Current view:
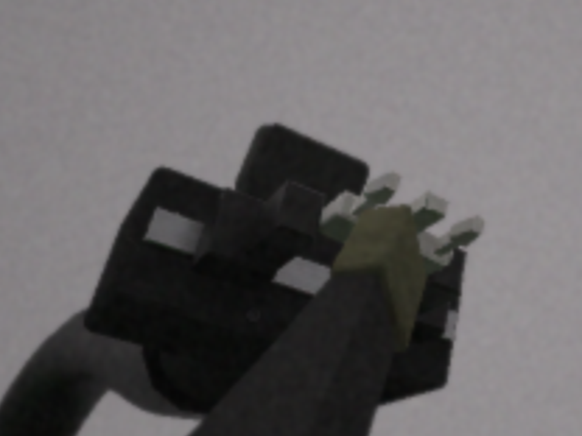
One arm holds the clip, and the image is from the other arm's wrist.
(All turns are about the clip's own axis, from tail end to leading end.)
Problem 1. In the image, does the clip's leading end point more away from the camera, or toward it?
toward
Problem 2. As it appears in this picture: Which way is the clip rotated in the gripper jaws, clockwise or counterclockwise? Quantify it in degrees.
clockwise, 4°
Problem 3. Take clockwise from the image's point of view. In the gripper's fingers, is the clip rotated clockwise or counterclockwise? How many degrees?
clockwise, 4°
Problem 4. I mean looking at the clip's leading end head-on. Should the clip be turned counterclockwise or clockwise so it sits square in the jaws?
counterclockwise
